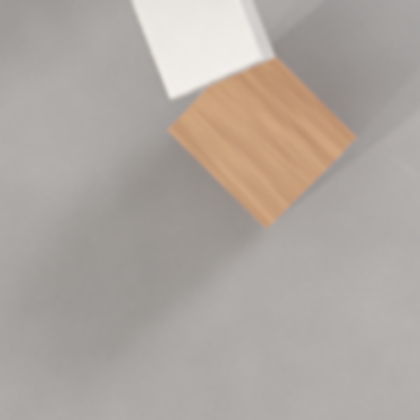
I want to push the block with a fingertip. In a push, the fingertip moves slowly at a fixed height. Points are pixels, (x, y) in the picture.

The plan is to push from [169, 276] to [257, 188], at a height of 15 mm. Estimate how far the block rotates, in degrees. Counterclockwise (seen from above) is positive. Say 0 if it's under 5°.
7
